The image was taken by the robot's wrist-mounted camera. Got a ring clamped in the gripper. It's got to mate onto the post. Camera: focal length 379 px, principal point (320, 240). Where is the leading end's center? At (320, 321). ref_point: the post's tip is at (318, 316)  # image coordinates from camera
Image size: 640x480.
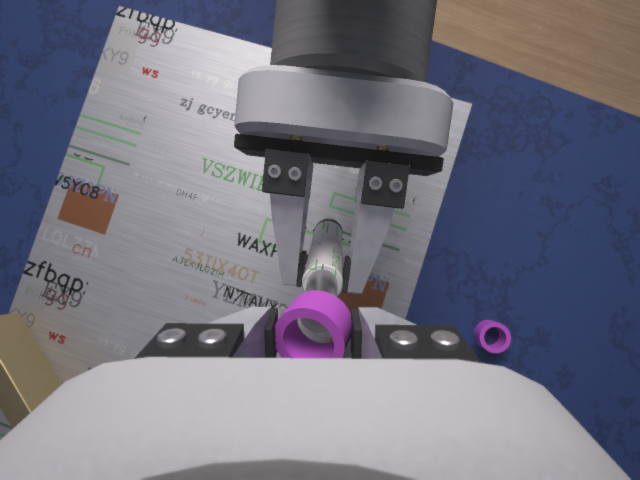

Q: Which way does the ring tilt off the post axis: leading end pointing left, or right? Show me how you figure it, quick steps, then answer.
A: Leading end at (320, 321)
10 mm back along its center line: (311, 336)
If it were straight, that would be at (318, 337)
The difference has a component of 7.1 px left
At about 3.2 px/mm, that's 7.1 / 3.2 = 2.2 mm
Its back end leans asin(2.2 / 10) = 13° that way, so its leading end points right
Answer: Right
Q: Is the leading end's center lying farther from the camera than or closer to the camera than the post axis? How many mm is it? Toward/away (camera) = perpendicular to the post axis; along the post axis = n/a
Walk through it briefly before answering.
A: Leading end at (320, 321), post at (318, 316)
Gap along the axis ≈ 9.5 mm
Pushed straight on, it lands at (321, 308)
Its miss has a component of 8.6 px closer to the camera
Scale that way ≈ 2.49 px/mm
Offset = 8.6 / 2.49 = 3.5 mm
Answer: 3.5 mm closer
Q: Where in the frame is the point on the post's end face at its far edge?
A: (316, 333)
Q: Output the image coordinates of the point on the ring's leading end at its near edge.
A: (323, 290)
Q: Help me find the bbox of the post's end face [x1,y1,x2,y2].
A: [300, 299, 337, 333]
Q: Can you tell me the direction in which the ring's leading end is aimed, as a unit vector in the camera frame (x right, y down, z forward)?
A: [0.27, -0.28, 0.92]
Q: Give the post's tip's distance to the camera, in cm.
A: 14.1 cm
